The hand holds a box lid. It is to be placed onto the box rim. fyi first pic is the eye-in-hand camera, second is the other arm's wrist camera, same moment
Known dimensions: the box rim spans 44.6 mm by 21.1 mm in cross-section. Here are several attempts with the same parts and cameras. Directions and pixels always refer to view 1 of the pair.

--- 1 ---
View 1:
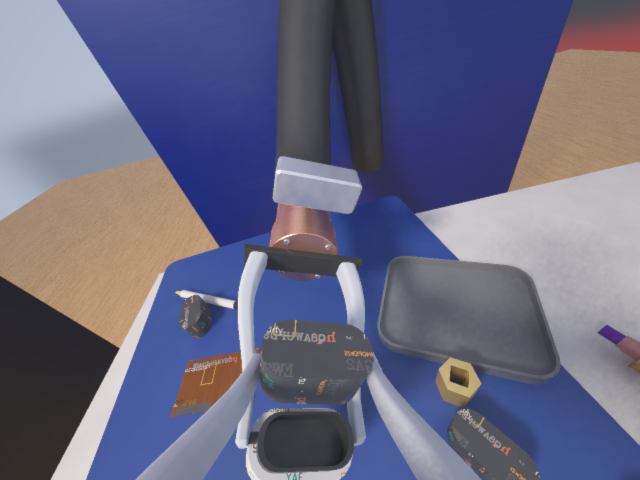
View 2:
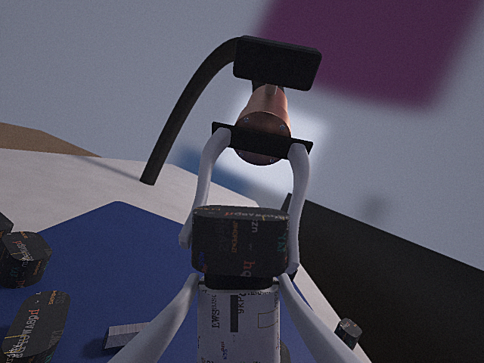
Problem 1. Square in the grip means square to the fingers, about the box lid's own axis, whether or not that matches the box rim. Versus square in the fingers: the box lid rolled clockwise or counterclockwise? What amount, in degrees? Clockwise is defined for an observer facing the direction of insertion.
Counterclockwise, 1°
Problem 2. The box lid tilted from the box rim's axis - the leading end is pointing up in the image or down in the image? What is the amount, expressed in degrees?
Down, 7°
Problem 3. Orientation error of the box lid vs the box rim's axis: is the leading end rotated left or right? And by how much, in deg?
Right, 3°
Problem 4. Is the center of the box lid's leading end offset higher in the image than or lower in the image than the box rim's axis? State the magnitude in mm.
Higher, 24 mm
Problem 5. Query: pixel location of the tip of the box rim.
(307, 439)

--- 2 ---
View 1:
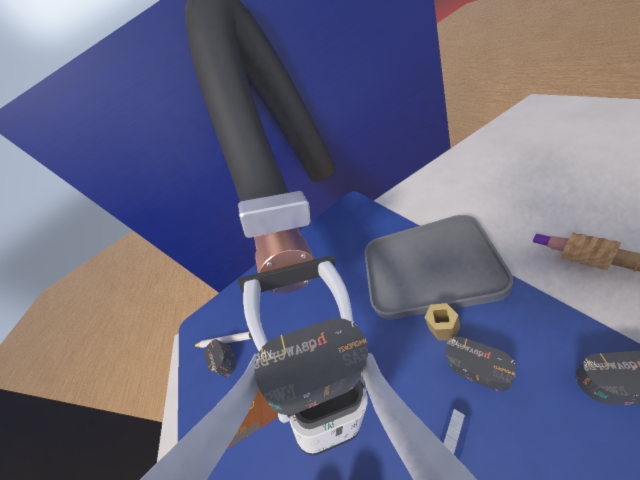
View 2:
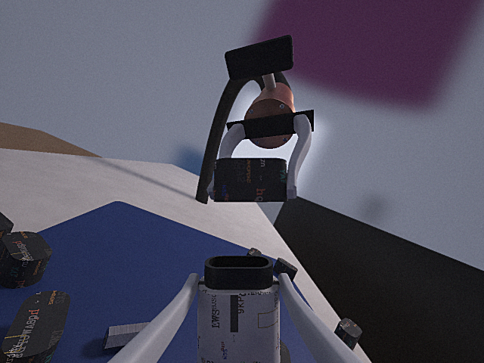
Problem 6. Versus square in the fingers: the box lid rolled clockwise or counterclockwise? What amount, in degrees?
Counterclockwise, 19°
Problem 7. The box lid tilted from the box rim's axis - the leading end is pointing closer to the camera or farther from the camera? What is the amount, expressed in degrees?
Farther, 5°
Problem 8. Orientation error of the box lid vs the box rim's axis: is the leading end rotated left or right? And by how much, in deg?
Left, 2°
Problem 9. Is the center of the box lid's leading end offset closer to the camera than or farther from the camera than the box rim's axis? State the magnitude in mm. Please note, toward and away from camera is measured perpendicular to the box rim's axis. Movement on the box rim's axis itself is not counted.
Closer, 2 mm
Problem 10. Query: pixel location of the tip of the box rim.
(328, 395)
